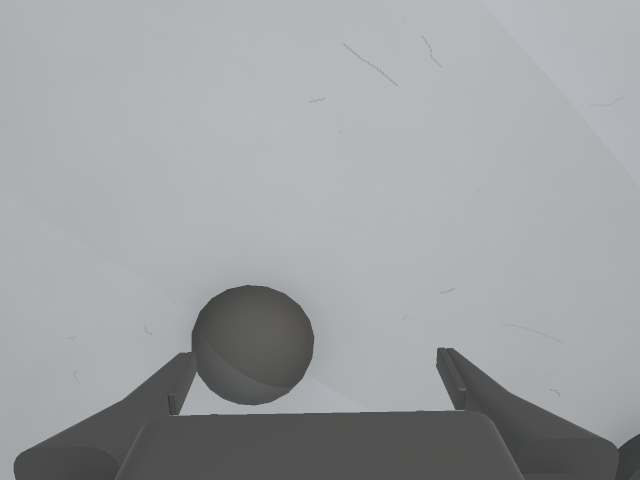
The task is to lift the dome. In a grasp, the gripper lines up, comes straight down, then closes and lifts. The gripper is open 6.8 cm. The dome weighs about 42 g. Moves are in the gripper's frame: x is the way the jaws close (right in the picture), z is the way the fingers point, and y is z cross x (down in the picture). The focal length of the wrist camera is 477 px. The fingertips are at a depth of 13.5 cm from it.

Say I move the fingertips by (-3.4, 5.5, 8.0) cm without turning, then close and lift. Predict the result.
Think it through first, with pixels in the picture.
Open fingertips: (174, 373) and (316, 370)
Their height above the table: 2.8 cm
Way in: clear.
The fingers overlap it by 0.4 cm from their tips.
They meet a corner or a slope.
That's too steep for friction to hold.
Answer: It slips out of the fingers as they lift.

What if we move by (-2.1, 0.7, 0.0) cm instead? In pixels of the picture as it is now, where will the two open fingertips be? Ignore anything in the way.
(125, 382) and (361, 378)

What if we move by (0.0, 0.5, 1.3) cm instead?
(208, 352) and (424, 349)

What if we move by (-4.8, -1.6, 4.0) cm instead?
(83, 261) and (276, 258)

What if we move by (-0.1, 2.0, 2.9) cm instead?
(219, 366) and (411, 362)

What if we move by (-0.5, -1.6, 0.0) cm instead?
(172, 309) and (420, 306)

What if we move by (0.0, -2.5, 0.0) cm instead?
(188, 280) and (441, 276)

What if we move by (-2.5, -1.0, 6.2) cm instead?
(168, 256) and (338, 254)
